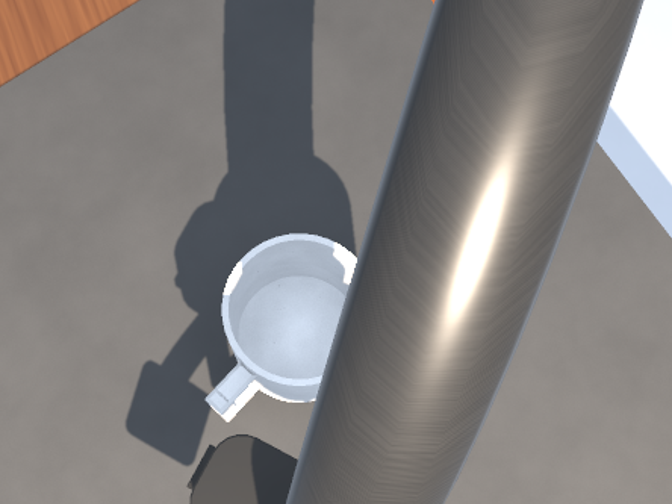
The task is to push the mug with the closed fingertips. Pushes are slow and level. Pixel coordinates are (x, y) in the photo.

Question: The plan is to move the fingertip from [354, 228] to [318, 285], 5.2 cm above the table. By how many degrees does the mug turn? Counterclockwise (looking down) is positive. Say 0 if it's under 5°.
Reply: 0

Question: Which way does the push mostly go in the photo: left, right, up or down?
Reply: down
